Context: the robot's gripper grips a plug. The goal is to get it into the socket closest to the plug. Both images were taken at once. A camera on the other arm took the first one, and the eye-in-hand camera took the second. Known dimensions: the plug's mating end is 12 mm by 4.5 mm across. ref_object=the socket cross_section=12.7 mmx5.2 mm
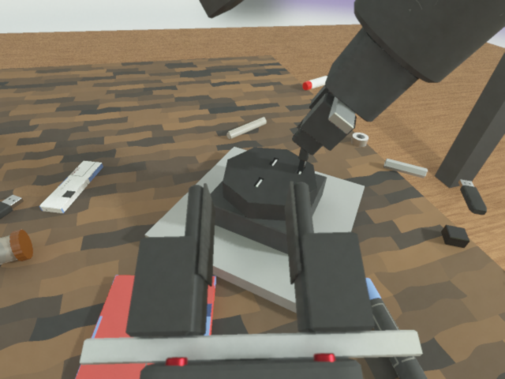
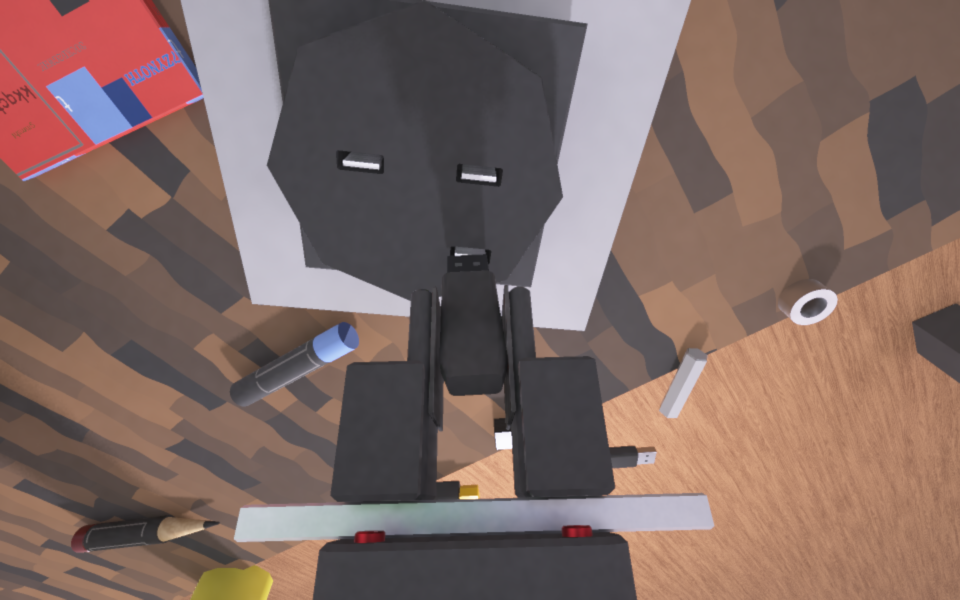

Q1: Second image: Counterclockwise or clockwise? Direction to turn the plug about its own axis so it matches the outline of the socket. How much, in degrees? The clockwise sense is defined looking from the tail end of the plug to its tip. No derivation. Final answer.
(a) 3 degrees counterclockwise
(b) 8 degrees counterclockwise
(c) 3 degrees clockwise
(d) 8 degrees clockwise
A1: d

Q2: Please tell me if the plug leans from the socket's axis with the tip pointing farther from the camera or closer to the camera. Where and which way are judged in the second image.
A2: Closer

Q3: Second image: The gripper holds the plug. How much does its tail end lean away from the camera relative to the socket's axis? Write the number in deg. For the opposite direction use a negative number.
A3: 2

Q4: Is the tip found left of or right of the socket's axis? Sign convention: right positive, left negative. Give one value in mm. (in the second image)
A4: -1.0

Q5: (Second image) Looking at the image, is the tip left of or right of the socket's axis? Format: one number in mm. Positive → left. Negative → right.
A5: 1.0

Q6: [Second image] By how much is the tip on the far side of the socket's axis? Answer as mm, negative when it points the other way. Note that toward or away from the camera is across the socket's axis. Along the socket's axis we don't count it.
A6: 0.5

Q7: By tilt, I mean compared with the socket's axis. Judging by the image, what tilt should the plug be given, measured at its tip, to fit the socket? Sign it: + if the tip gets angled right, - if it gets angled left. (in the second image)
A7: 3°
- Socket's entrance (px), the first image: (300, 169)
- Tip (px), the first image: (301, 168)
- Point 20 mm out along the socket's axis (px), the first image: (304, 150)
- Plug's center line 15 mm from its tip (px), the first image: (304, 153)
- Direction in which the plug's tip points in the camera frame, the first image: [-0.09, 0.77, 0.64]
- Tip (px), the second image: (467, 260)
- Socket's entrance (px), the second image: (470, 255)
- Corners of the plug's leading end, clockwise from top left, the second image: (447, 255), (486, 253), (486, 266), (448, 268)
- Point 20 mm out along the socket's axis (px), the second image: (470, 289)
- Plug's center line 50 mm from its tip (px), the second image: (475, 383)
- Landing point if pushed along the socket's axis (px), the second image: (467, 257)
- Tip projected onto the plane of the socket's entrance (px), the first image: (300, 170)

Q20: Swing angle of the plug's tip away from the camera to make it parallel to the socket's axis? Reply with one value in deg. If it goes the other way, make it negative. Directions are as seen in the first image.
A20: 2
